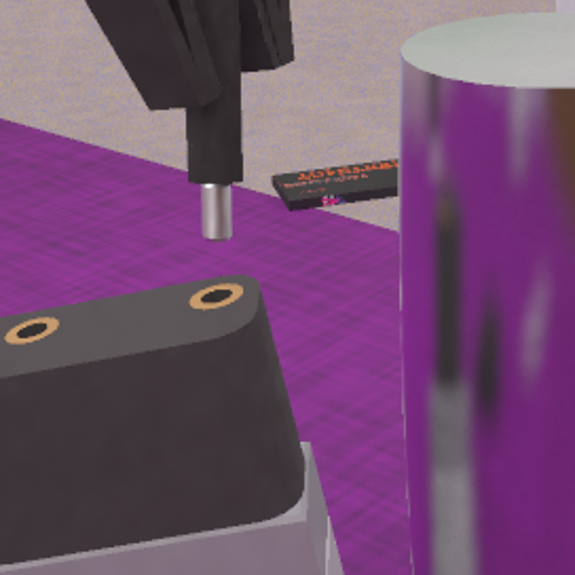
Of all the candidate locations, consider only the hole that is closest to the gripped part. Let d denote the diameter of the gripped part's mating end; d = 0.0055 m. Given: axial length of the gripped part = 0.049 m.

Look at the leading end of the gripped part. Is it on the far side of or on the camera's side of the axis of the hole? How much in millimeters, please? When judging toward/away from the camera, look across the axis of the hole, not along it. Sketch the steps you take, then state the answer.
Tip at [217, 240], hole at [216, 296]
Gap along the axis ≈ 7.4 mm
Pushed straight in, it lands at [227, 276]
Its miss has a component of 16.4 px away from the camera
Scale that way ≈ 2.08 px/mm
Offset = 16.4 / 2.08 = 7.9 mm
Final answer: 7.9 mm to the far side
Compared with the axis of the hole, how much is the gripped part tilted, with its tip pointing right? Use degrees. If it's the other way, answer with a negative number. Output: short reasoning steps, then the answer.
Tip at [217, 240]
30 mm back along its center line: [212, 74]
If it were straight, that would be at [174, 83]
The difference has a component of 39.4 px right
At about 5.67 px/mm, that's 39.4 / 5.67 = 6.9 mm
Its back end leans asin(6.9 / 30) = 13° that way, so its tip points left
Final answer: -13
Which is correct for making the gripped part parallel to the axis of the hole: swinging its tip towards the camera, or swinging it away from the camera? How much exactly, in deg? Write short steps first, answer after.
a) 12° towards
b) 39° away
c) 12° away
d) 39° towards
If it were straight, the gripped part would be seen about 69° from end-on
It's seen about 81° from end-on
Its back end leans 81 - 69 = 12° away from the camera, so its tip points towards the camera
Final answer: c
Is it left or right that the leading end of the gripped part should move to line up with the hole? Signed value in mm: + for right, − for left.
-2.9
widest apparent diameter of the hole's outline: 33 px
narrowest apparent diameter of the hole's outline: 13 px
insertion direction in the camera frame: [0.19, 0.85, 0.49]
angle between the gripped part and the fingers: 18°
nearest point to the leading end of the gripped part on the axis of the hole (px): [206, 259]
